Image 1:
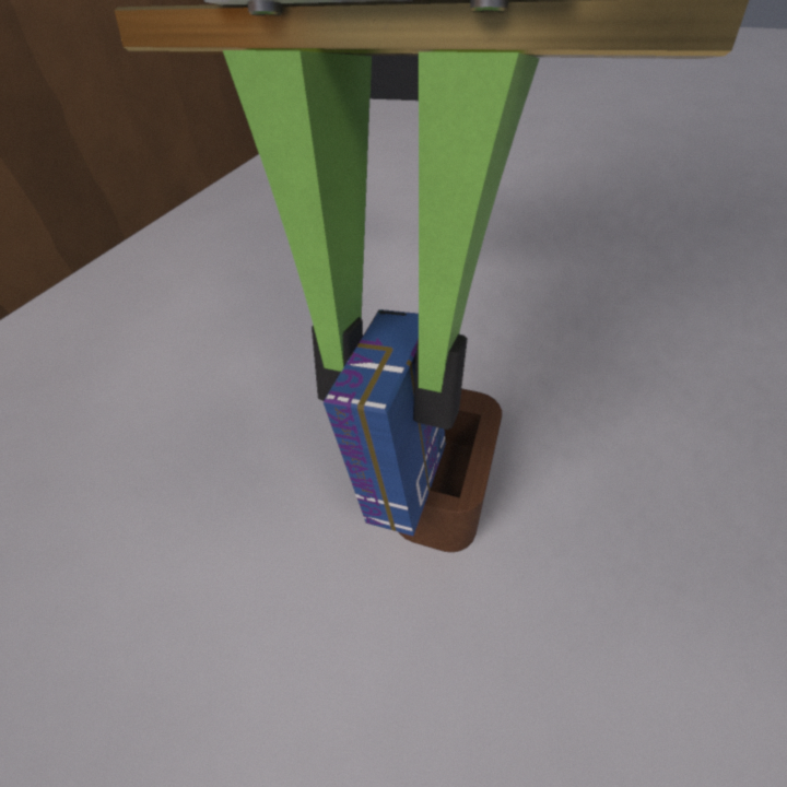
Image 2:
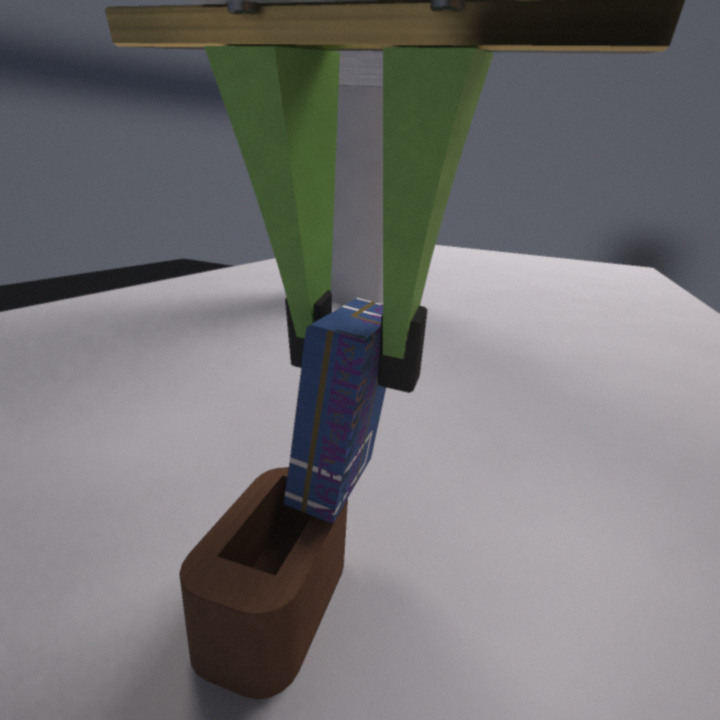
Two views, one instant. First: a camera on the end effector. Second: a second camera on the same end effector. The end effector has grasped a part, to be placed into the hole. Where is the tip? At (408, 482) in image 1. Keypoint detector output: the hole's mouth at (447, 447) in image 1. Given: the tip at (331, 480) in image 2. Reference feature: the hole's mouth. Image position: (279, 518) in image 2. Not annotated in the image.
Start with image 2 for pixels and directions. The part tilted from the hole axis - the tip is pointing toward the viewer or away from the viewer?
Away
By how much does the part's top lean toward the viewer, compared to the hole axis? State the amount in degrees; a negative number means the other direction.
2
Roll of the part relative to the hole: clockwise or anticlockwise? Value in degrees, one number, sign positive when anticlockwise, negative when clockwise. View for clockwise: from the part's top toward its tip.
-2
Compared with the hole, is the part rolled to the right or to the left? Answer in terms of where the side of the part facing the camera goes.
Left
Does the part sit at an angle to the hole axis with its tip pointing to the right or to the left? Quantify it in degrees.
Left, 6°
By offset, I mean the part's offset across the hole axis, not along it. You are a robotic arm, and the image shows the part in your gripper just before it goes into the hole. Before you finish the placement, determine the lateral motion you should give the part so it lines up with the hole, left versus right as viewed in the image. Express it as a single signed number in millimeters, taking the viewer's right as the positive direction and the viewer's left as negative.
-14.5 mm
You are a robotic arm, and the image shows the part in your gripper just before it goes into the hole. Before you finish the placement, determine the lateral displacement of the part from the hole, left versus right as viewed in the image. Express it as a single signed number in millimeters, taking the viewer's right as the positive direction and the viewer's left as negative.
+14.5 mm
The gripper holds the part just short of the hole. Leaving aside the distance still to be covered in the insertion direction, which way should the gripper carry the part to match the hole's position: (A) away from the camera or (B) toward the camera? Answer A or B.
B
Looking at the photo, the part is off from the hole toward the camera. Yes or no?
No
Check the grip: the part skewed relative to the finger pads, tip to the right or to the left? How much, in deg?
Left, 4°
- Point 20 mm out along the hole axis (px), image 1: (451, 407)
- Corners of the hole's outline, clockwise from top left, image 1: (437, 405), (481, 414), (459, 498), (409, 485)
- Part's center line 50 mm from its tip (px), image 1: (383, 361)
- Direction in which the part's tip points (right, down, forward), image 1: [0.13, 0.69, 0.71]
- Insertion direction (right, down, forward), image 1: [0.03, 0.68, 0.74]
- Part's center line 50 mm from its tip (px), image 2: (359, 324)
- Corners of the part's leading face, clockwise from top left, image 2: (331, 447), (368, 460), (331, 523), (287, 505)
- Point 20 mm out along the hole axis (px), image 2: (278, 455)
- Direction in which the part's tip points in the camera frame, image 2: [-0.17, 0.91, 0.39]
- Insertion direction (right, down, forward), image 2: [-0.06, 0.93, 0.37]
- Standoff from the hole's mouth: 0.21 cm
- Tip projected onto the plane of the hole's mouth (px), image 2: (331, 486)
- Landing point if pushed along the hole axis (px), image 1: (408, 486)
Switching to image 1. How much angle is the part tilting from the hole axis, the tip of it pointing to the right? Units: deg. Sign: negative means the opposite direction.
6
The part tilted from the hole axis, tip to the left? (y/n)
No
